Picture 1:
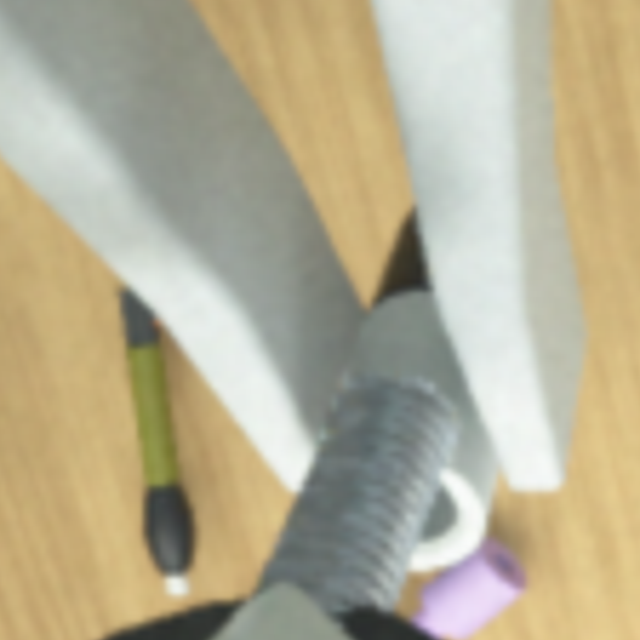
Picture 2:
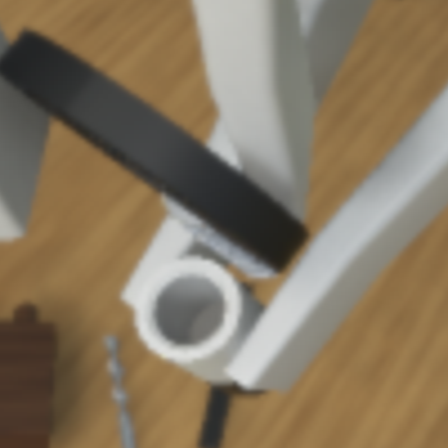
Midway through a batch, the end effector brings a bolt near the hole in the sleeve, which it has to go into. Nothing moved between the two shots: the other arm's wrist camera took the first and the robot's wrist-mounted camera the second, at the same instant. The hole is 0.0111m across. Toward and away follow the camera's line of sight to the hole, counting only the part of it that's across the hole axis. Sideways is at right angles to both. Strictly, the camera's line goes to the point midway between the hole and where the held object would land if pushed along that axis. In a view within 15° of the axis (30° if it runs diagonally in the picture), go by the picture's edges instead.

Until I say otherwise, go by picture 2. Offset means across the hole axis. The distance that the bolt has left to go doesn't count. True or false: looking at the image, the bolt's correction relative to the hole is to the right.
False
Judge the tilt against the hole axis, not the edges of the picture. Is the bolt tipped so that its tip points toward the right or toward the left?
Its tip points toward the right.
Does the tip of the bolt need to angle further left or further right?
Further left
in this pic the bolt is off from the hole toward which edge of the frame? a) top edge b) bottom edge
a
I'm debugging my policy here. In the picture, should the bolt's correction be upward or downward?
Downward
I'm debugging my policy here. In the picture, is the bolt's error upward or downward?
Upward
